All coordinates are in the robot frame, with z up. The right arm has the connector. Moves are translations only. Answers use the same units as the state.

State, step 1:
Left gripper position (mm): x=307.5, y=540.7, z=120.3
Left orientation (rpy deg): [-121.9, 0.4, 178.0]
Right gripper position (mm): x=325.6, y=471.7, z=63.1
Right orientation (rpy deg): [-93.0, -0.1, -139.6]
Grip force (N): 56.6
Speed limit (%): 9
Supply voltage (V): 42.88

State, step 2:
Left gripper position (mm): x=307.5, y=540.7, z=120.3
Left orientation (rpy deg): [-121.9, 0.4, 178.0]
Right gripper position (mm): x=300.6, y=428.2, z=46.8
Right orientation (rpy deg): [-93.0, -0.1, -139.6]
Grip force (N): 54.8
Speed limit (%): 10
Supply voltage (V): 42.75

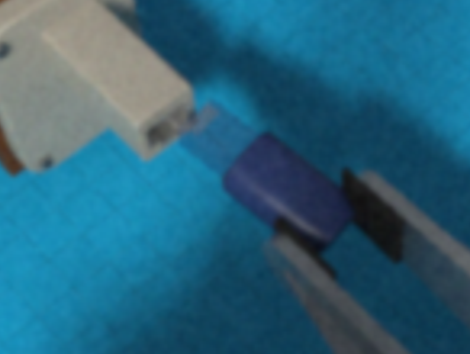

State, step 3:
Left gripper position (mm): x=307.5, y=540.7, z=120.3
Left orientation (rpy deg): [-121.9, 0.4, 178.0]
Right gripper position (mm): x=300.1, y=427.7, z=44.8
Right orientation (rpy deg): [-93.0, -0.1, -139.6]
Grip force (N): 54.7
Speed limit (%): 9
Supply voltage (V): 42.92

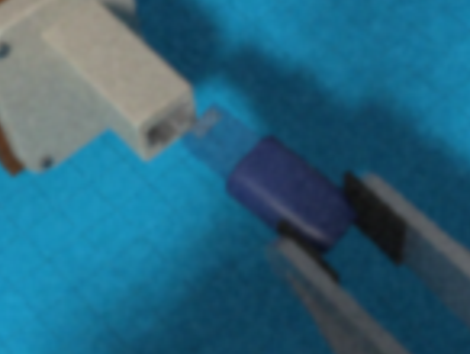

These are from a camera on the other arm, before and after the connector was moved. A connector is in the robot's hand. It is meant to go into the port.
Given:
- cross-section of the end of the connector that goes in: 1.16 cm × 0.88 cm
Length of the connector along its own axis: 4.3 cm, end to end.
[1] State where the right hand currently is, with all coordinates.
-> x=300.1, y=427.7, z=44.8
